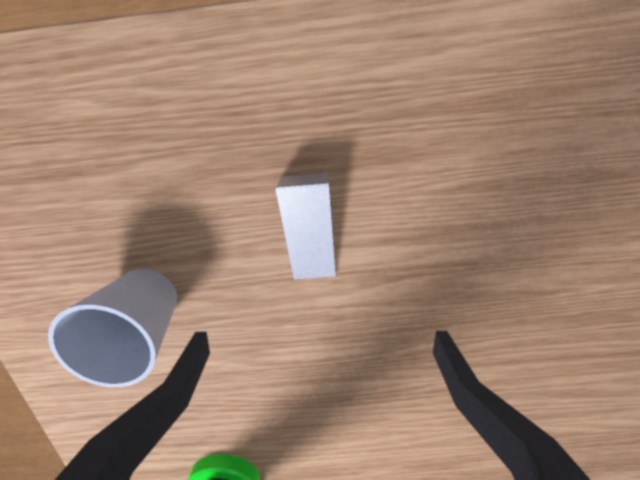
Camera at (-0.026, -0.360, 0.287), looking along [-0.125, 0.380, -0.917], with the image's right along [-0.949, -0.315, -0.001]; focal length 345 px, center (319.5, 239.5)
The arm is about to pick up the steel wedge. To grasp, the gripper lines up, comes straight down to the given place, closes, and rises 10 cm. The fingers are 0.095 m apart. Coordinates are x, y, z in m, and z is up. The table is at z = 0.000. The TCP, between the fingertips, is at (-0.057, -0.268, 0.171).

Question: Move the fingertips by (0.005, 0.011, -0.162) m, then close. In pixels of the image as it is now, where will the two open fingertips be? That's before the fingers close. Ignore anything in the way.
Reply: (255, 224) and (365, 224)

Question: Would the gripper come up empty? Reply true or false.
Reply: false

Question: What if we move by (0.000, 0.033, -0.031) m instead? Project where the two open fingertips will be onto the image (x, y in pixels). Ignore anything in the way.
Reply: (214, 349) and (389, 348)

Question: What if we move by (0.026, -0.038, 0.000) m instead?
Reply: (157, 246) and (414, 245)
